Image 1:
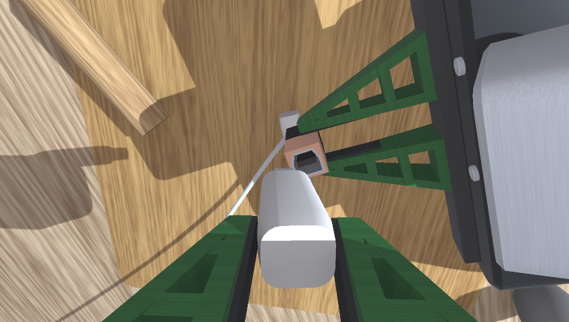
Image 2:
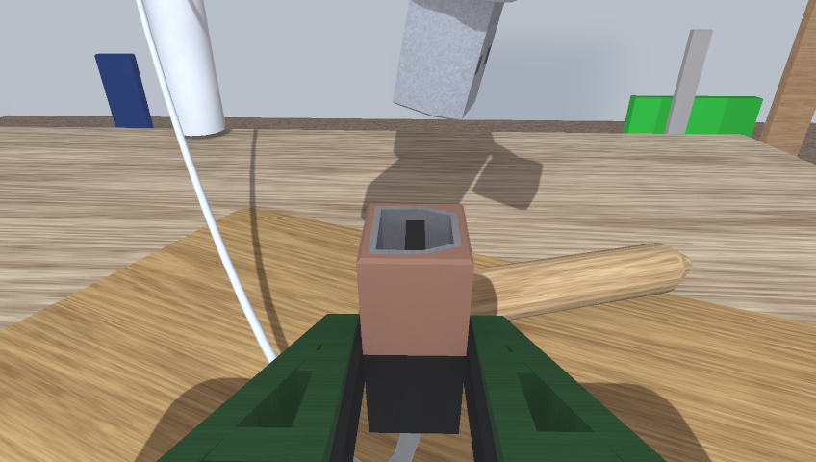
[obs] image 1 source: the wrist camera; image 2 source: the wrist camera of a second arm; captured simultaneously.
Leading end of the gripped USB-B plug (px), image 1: (283, 179)
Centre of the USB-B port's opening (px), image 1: (306, 163)
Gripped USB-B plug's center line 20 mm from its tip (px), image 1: (287, 200)
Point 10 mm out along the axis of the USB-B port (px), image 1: (307, 176)
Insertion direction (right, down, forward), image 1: [0.04, -0.40, 0.91]
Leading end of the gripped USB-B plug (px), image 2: (436, 101)
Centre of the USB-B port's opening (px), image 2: (415, 228)
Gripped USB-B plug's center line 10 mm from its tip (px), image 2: (459, 3)
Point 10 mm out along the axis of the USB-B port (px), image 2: (415, 140)
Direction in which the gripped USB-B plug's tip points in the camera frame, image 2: [-0.18, 0.75, 0.64]
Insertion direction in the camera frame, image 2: [0.00, 0.86, 0.52]
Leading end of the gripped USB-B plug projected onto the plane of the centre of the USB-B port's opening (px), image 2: (433, 199)
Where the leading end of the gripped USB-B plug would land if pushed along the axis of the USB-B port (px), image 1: (285, 163)

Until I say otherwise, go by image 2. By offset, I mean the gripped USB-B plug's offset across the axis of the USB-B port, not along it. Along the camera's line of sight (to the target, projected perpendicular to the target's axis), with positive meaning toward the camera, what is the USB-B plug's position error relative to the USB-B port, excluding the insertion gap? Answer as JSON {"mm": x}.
{"mm": -7.0}

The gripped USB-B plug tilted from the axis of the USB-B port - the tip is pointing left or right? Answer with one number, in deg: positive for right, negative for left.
-11

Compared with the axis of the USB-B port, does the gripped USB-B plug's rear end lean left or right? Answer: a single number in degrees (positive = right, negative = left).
+11

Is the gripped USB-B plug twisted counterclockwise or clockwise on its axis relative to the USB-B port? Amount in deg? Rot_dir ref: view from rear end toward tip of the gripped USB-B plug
20 degrees clockwise

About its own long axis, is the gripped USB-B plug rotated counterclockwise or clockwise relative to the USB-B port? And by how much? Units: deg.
20 degrees clockwise

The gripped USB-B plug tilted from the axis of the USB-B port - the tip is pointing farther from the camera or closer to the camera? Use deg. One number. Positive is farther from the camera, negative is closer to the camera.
+9

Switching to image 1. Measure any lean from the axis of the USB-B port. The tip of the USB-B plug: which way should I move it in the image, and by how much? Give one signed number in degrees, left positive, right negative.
-5°

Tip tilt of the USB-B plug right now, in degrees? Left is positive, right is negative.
+5°

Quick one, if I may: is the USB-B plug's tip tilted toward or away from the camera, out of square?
Away
